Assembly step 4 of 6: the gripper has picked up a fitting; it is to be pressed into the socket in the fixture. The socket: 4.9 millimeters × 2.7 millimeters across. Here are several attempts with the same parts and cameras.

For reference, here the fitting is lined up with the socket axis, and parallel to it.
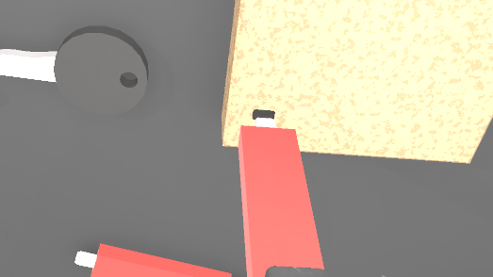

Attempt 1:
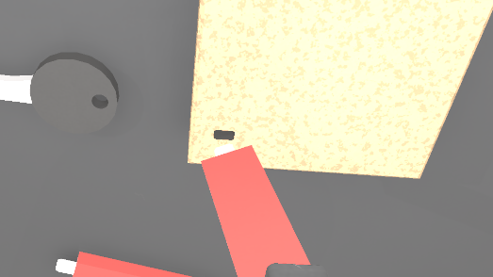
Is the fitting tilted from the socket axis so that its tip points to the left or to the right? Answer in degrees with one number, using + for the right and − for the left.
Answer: -10

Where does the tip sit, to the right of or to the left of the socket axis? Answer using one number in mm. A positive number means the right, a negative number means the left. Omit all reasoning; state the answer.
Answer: -0.3

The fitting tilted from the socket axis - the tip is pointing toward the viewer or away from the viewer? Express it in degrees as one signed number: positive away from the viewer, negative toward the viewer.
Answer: 6

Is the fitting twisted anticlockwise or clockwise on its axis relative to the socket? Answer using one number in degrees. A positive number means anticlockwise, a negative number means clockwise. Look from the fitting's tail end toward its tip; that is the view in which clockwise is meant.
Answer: 19

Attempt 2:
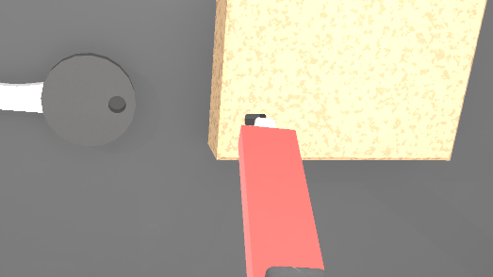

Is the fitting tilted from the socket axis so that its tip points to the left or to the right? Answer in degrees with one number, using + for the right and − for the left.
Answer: 9

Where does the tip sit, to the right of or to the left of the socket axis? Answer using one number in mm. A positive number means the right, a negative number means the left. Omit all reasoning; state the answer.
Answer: 0.8

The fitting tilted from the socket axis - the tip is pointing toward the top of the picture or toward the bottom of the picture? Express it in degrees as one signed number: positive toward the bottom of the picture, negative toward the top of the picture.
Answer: -18

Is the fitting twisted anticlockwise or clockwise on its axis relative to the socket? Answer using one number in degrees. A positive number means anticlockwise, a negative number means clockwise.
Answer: -1

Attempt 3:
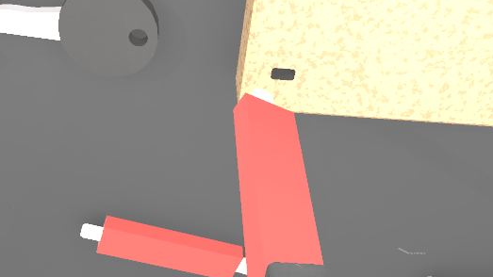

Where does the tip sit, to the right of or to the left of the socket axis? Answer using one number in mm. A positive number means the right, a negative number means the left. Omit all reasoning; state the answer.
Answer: -5.0

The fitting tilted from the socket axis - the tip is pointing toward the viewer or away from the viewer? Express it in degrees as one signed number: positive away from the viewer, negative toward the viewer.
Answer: -6

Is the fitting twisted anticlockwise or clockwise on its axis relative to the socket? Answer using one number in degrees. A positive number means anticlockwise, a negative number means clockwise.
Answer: -23

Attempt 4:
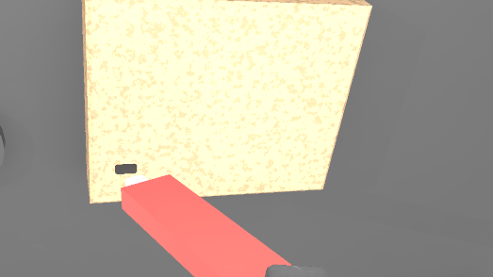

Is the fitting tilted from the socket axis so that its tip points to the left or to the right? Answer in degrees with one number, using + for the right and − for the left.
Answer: -21

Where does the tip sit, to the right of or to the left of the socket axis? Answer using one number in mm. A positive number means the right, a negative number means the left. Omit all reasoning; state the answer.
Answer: 0.9

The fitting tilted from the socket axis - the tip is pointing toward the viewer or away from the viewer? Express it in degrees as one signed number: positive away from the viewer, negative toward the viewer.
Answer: 5

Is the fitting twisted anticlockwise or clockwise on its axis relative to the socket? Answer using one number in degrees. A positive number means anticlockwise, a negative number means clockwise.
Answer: 2

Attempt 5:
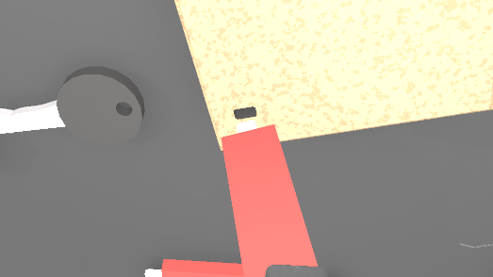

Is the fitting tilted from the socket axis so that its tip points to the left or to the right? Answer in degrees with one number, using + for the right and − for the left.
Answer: -10

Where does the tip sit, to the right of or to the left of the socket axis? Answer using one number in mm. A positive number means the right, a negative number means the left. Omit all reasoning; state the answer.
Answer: 0.3

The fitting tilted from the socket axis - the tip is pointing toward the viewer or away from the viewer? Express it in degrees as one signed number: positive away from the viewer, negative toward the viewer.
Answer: 2

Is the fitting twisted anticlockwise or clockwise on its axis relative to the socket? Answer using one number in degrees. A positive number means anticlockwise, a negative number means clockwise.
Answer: -1

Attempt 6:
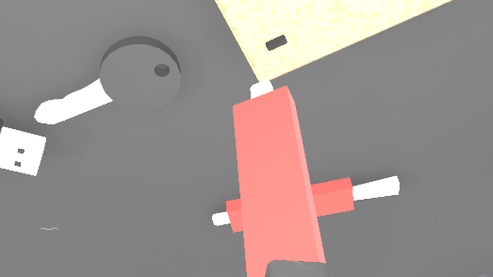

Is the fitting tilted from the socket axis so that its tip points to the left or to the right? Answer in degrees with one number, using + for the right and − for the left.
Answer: 3

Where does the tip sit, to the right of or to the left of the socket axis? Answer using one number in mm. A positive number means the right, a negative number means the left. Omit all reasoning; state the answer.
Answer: -5.2

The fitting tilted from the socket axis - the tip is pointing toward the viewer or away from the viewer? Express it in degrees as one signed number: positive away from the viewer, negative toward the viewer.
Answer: -2

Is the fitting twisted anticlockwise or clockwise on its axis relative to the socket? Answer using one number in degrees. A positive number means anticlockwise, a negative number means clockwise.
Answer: -1

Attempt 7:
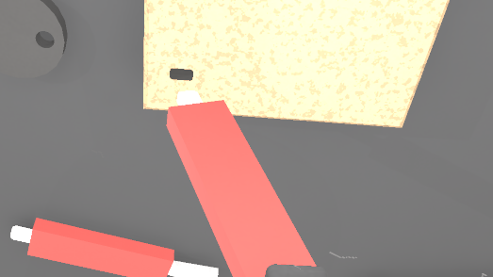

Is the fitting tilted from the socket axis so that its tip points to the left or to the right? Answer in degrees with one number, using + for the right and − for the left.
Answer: -20

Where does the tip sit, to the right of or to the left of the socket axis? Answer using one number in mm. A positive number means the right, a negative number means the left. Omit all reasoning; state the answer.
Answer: 1.2

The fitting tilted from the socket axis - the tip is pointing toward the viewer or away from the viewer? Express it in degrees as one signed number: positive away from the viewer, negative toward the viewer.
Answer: -8

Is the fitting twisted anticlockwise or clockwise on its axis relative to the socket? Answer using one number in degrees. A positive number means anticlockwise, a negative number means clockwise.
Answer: -1
